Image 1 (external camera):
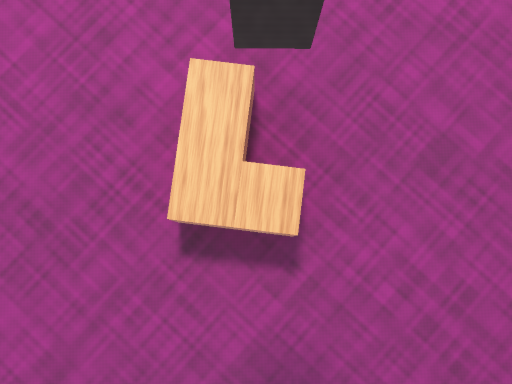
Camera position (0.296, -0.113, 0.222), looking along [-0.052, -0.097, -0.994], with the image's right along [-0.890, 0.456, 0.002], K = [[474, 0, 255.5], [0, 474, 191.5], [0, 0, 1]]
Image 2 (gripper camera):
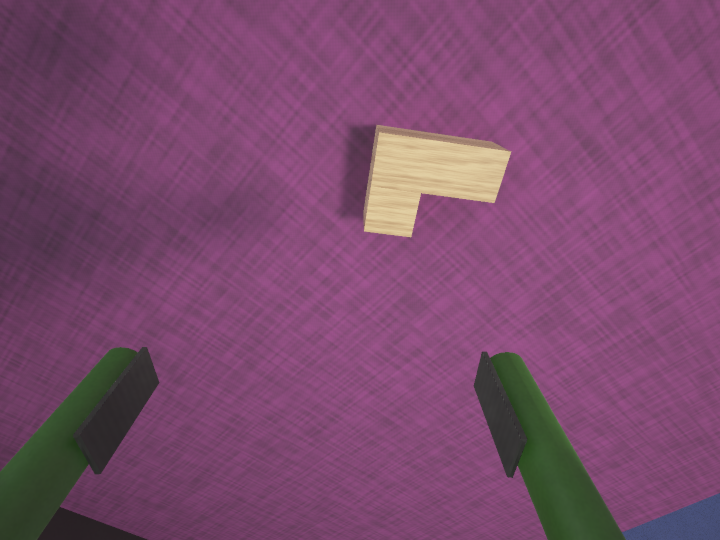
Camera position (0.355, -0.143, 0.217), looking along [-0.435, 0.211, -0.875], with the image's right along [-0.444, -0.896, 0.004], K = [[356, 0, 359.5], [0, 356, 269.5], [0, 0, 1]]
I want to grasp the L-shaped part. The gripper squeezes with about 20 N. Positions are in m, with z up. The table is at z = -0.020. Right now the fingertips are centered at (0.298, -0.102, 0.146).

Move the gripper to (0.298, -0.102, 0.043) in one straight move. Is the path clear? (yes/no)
yes

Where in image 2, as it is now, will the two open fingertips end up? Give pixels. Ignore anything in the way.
(253, 223) and (419, 226)

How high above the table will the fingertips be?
0.063 m
